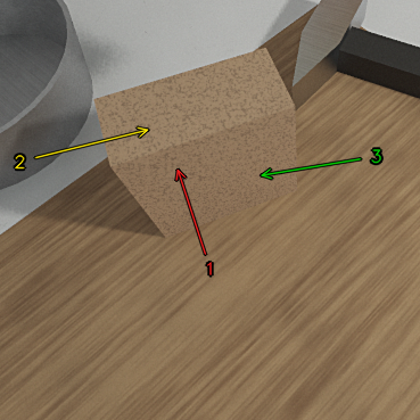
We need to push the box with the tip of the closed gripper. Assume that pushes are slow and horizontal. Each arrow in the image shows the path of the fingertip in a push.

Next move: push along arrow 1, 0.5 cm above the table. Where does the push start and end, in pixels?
From (205, 254) to (177, 170)

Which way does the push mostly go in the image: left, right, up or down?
up

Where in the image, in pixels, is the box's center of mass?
(211, 151)

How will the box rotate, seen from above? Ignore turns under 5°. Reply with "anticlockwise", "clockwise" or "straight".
clockwise
